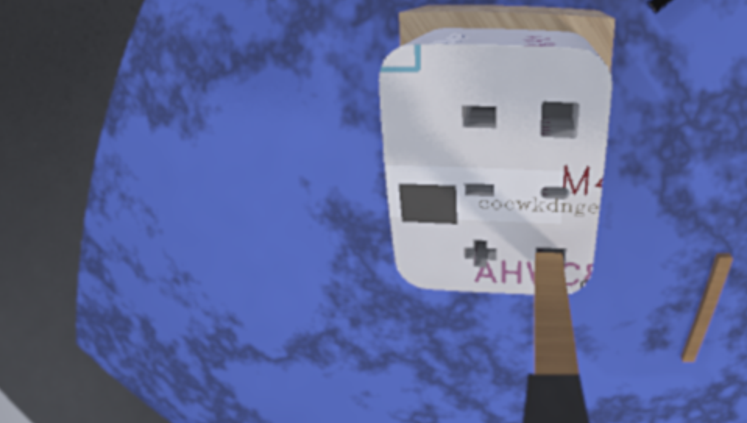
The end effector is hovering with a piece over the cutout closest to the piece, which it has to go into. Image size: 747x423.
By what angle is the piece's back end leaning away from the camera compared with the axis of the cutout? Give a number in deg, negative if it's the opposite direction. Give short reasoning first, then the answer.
If it were straight, the piece would be seen about 34° from end-on
It's seen about 23° from end-on
Its back end leans 34 - 23 = 11° towards the camera, so its leading end points away from the camera
So: -11
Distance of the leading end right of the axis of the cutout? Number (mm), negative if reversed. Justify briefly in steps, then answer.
Leading end at (548, 260), cutout at (550, 256)
Gap along the axis ≈ 2.5 mm
Pushed straight in, it lands at (548, 256)
Its miss has a component of 2.7 px left
Scale that way ≈ 2.97 px/mm
Offset = 2.7 / 2.97 = 0.9 mm
So: -0.9
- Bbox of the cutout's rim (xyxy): [534, 247, 566, 266]
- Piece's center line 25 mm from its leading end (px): (550, 294)
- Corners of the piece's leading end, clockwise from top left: (534, 252), (562, 253), (561, 269), (534, 268)
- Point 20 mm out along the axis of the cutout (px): (552, 292)
